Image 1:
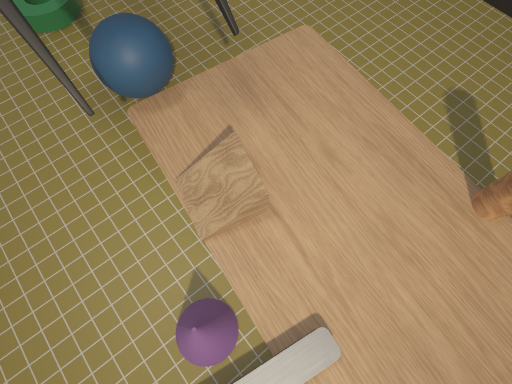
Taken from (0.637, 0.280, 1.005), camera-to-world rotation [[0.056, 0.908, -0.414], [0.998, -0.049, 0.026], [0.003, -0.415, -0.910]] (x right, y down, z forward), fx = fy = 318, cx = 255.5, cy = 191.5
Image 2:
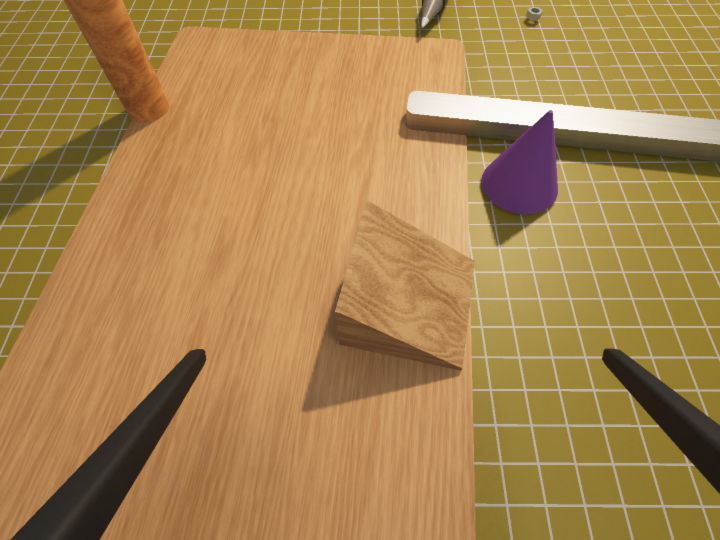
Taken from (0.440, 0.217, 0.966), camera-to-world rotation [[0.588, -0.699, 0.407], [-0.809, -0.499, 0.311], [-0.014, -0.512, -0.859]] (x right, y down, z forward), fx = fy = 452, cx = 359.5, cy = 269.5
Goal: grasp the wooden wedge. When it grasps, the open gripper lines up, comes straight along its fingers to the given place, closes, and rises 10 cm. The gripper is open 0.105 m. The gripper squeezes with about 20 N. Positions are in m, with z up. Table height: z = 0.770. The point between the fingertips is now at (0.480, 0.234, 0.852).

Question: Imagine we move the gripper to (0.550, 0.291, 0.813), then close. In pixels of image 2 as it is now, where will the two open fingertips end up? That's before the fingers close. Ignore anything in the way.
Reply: (256, 192) and (495, 190)

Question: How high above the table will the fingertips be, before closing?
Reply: 0.043 m

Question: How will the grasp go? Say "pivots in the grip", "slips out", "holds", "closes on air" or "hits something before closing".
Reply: closes on air

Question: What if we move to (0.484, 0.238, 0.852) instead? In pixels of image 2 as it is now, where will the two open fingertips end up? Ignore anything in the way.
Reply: (204, 335) and (591, 334)

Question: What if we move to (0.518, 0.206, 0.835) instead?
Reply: (374, 329) and (713, 328)

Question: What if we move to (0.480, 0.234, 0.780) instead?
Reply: (260, 417) and (522, 418)

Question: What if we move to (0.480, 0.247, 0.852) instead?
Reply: (173, 329) and (557, 328)
